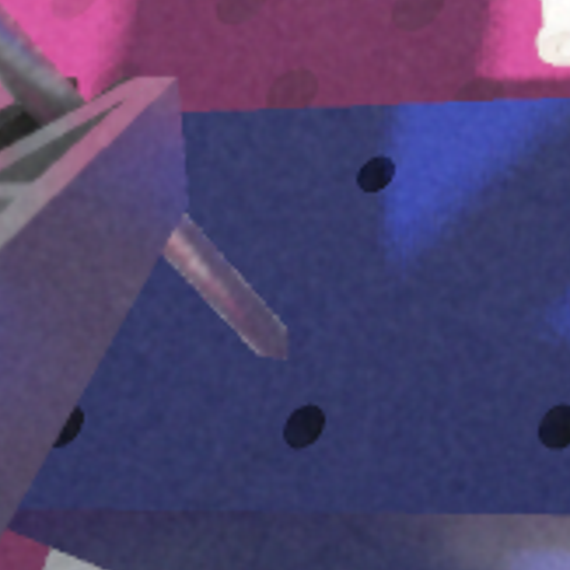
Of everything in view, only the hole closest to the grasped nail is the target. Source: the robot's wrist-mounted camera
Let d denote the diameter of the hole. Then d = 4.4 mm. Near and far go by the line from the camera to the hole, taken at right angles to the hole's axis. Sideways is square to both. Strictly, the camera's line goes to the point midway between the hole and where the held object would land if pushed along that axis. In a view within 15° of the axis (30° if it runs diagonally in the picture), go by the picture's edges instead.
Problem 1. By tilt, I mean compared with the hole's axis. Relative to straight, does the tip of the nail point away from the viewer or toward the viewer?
away
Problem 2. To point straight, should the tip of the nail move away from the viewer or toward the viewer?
toward
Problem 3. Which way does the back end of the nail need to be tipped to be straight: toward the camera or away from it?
The back end needs to be tipped away from the camera.
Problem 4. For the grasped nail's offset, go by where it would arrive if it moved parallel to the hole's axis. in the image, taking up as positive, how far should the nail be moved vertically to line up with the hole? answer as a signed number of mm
-4.2 mm
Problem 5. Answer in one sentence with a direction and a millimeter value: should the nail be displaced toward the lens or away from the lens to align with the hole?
It should be displaced 1.2 mm away from the lens.
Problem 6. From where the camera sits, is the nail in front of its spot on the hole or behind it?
in front
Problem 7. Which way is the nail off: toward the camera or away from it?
Toward the camera, 1.2 mm.
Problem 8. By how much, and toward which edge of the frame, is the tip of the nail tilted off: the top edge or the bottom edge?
5° toward the bottom edge
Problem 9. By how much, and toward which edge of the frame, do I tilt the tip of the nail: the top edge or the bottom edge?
5° toward the top edge
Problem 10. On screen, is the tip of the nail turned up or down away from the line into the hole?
down
